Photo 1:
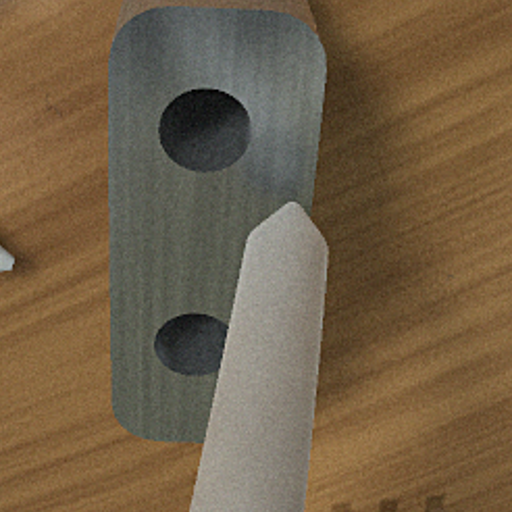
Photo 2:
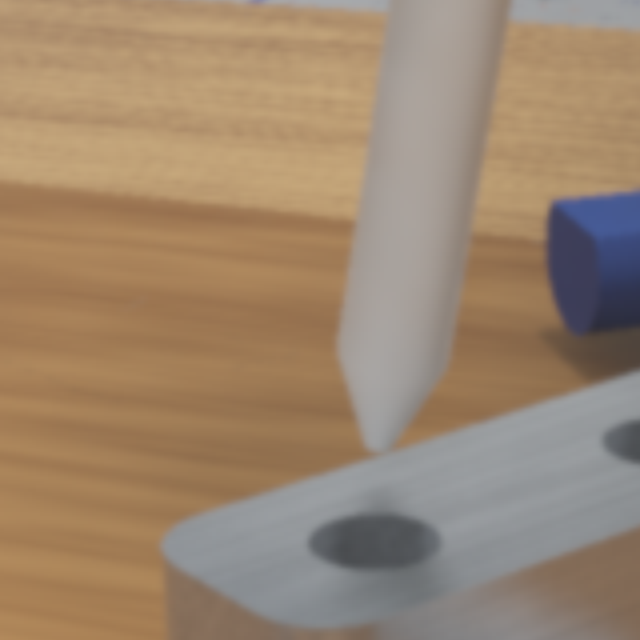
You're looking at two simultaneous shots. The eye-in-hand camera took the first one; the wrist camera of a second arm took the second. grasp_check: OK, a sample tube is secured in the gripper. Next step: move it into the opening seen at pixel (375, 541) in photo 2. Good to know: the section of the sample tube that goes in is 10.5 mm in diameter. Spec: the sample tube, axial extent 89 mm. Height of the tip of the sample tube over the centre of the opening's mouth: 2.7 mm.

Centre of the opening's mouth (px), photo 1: (205, 131)
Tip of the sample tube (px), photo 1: (292, 210)
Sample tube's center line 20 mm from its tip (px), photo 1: (278, 306)
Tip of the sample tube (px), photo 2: (378, 445)
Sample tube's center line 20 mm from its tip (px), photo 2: (410, 250)
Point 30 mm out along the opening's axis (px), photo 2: (372, 220)
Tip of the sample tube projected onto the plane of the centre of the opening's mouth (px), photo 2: (378, 472)
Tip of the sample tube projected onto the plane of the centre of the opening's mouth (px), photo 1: (290, 199)

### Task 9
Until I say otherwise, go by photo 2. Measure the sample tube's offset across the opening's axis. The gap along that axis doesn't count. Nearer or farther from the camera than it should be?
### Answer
farther

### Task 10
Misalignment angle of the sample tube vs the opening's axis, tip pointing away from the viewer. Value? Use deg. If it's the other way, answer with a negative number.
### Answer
5

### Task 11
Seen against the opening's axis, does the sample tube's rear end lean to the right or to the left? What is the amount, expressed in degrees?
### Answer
9° right
